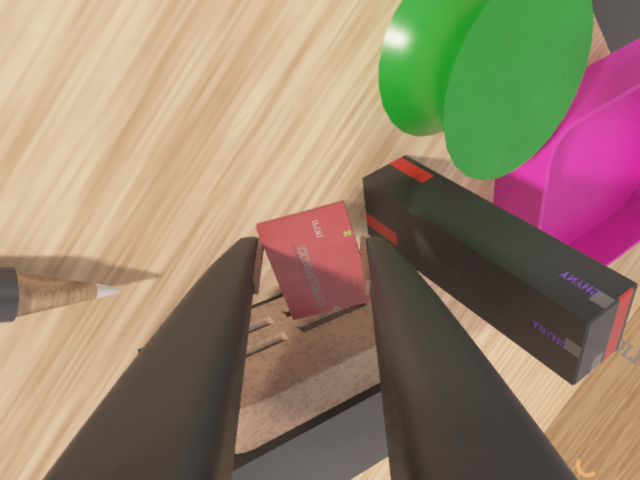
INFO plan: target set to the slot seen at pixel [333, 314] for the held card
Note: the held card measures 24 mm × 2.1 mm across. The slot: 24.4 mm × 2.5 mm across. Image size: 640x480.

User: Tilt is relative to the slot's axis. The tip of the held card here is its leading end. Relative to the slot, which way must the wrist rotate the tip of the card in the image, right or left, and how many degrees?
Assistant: Left, 19 degrees
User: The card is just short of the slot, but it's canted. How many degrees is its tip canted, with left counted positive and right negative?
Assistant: -19°
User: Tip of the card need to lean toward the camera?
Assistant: No
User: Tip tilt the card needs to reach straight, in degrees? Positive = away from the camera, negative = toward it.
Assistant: +2°
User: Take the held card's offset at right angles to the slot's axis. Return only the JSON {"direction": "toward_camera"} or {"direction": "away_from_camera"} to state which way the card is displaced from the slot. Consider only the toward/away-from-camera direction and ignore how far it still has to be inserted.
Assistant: {"direction": "toward_camera"}
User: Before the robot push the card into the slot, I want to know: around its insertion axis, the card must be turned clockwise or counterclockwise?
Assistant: Counterclockwise
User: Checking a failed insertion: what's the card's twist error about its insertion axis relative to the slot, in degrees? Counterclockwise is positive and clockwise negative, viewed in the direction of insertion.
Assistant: -34°
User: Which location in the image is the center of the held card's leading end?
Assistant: (333, 308)
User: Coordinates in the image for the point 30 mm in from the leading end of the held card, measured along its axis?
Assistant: (301, 220)
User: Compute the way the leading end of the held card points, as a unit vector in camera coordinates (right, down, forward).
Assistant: [0.29, 0.83, 0.48]
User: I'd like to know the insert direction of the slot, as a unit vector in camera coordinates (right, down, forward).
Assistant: [-0.04, 0.84, 0.55]
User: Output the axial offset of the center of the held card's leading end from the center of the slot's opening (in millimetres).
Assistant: 9.9 mm
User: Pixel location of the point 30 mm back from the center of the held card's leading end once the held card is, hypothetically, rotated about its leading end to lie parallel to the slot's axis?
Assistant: (339, 219)
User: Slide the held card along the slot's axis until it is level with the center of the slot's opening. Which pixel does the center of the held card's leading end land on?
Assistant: (331, 334)
